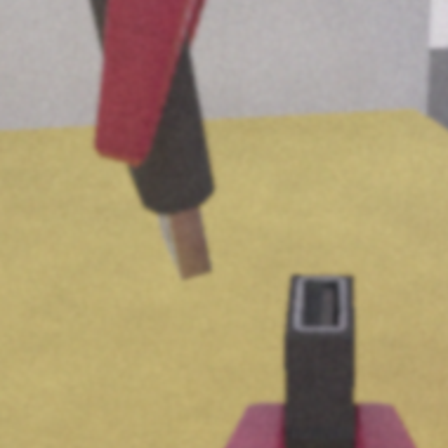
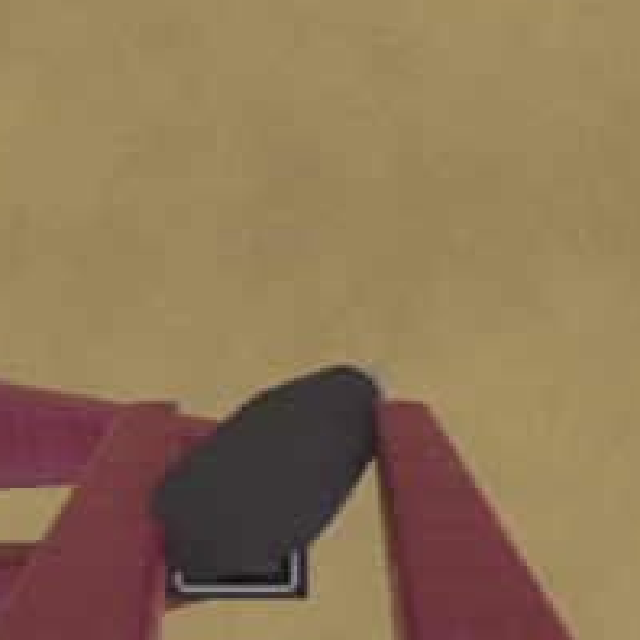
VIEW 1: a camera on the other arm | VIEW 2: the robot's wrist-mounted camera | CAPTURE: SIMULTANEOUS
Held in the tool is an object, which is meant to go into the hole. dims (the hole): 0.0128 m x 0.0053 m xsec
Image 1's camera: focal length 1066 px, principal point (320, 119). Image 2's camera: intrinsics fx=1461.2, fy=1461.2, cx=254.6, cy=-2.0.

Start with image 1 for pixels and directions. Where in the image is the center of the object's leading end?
(186, 252)
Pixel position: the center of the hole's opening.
(320, 302)
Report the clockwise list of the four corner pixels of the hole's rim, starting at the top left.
(302, 279), (341, 279), (341, 328), (298, 328)
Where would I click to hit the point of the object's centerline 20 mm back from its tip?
(161, 131)
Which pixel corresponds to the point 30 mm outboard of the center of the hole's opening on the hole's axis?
(320, 80)
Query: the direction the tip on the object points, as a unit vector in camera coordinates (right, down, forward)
[0.10, 0.85, 0.52]
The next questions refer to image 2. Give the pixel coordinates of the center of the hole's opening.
(236, 562)
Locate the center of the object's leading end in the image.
(333, 401)
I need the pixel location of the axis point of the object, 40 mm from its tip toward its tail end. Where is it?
(253, 490)
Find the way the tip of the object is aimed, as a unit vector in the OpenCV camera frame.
[0.23, 0.08, 0.97]
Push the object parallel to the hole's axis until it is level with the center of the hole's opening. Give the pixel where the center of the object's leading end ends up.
(333, 397)
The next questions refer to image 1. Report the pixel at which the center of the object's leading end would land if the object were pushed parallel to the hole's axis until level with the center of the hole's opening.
(187, 261)
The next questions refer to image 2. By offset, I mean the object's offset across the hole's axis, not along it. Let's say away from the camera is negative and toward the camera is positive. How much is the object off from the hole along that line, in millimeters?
+19 mm
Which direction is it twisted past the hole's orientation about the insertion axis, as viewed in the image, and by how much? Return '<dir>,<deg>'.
counterclockwise,21
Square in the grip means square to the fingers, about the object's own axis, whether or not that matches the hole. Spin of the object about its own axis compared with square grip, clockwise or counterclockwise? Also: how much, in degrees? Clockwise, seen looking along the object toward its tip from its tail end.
counterclockwise, 21°
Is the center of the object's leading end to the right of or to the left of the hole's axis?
right
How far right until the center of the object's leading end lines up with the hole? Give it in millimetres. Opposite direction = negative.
-11
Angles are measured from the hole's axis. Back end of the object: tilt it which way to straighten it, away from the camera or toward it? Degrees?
Away from the camera, 6°
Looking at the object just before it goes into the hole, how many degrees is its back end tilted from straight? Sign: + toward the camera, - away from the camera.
+6°
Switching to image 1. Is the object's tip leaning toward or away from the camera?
It's leaning away from the camera.
